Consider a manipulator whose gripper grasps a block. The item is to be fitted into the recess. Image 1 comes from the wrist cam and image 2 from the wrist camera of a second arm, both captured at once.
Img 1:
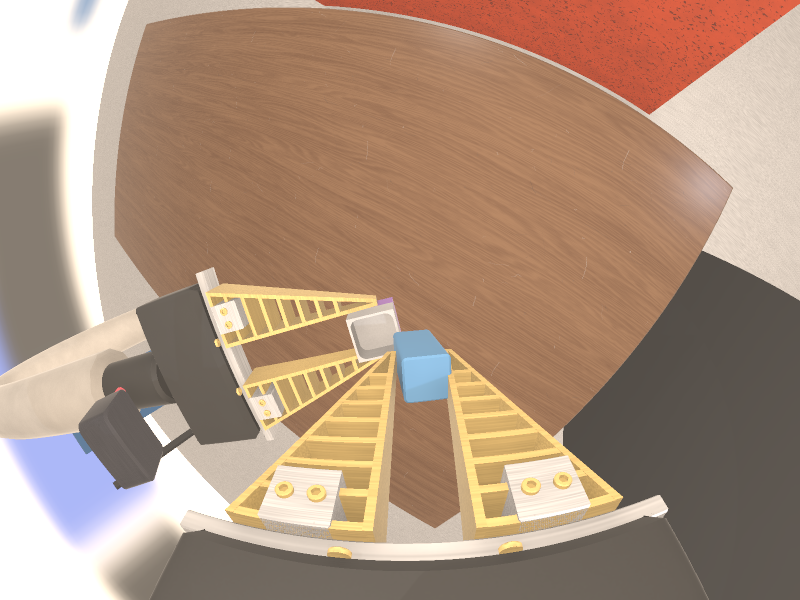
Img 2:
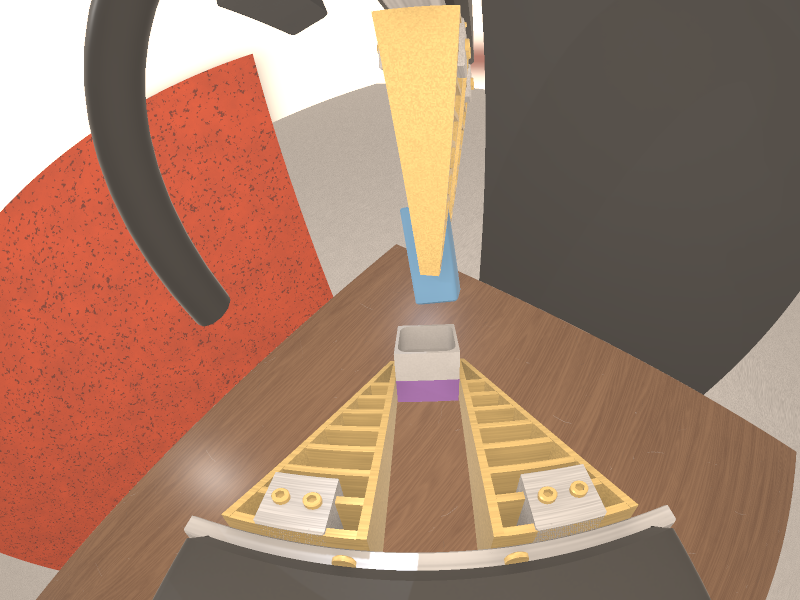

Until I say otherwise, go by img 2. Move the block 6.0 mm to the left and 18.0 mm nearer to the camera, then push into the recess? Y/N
No. Tilt the block's rear end 7° to the right and 5° nearer to the camera, pivoting on its tip. Roll it 11° anticlockwise, as seen from its rear end. Then make that move, and push it straight in.
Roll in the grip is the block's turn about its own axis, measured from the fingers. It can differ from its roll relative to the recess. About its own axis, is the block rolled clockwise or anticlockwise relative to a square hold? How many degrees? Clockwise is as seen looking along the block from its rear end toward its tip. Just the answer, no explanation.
anticlockwise, 1°
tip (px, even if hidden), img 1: (412, 348)
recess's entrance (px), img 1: (375, 336)
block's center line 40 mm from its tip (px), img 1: (426, 377)
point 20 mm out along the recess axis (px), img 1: (374, 352)
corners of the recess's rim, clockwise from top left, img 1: (348, 321), (391, 311), (401, 351), (360, 360)
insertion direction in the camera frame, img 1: [-0.06, -0.27, 0.96]
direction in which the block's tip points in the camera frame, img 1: [-0.11, -0.13, 0.98]
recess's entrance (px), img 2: (426, 337)
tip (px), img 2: (439, 297)
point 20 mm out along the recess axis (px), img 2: (424, 293)
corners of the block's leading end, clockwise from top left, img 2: (424, 293), (459, 290), (456, 301), (417, 304)
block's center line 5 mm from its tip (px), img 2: (437, 286)
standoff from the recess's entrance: 11.3 mm
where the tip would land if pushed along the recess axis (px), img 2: (439, 319)
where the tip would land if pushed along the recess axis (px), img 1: (410, 339)
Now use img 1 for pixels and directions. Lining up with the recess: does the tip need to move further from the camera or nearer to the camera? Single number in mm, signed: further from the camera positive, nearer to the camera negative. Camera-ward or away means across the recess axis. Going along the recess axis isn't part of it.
-3.0
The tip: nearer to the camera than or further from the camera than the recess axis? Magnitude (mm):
further, 3.0 mm
